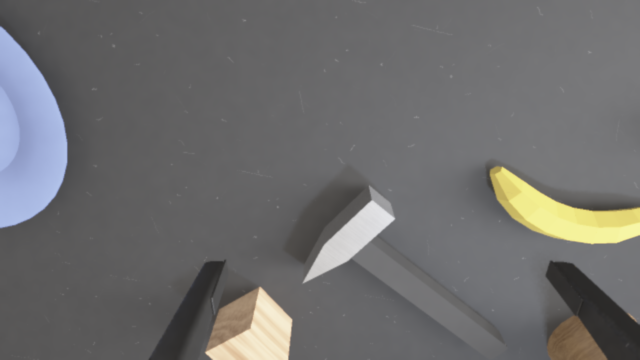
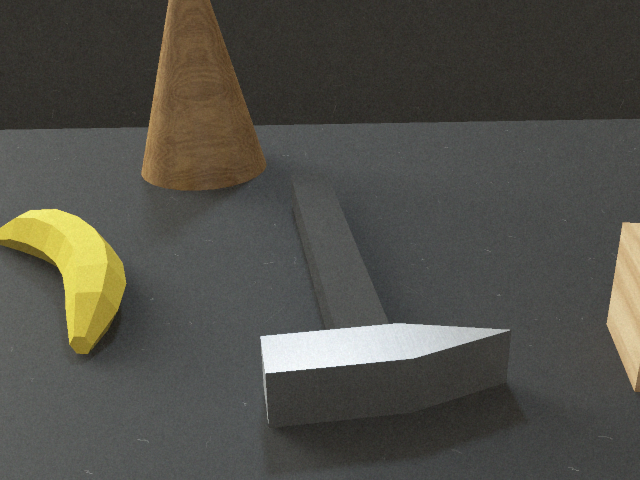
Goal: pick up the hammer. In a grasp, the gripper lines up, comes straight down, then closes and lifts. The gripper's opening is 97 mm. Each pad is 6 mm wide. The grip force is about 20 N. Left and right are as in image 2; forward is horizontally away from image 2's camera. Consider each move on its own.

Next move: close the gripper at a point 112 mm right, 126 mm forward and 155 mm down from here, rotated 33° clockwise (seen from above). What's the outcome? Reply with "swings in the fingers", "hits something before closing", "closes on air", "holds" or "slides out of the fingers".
closes on air

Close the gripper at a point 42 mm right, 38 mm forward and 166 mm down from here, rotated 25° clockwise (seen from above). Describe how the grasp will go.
It's held firmly, and lifts cleanly.

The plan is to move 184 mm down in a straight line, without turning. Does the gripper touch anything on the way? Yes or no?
Yes
